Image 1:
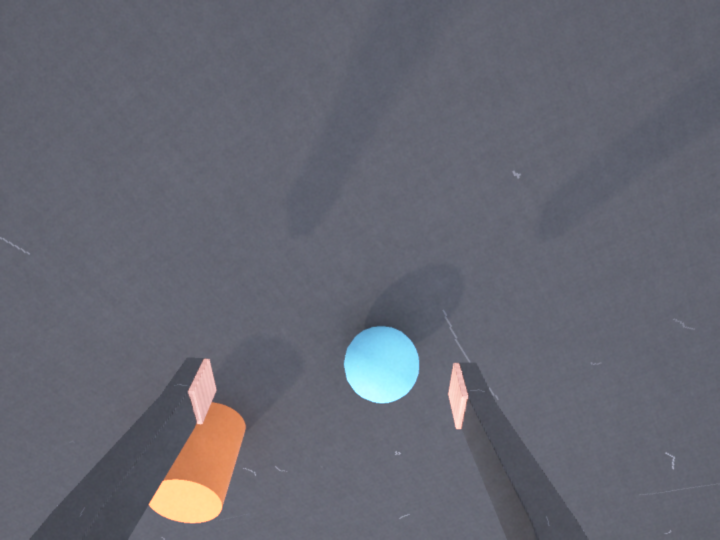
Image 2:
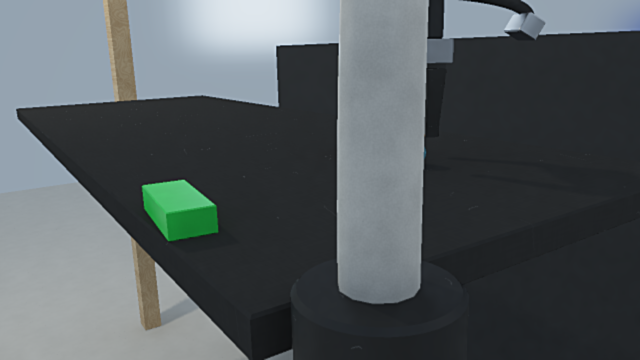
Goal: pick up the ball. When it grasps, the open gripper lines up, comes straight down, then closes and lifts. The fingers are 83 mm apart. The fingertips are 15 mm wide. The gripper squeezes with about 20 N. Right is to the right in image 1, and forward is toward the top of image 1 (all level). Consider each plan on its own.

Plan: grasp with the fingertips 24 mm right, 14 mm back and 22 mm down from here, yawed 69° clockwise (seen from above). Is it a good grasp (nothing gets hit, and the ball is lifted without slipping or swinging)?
Yes.

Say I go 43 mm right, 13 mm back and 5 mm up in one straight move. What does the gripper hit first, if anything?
Nothing

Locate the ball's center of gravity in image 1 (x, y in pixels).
(381, 363)
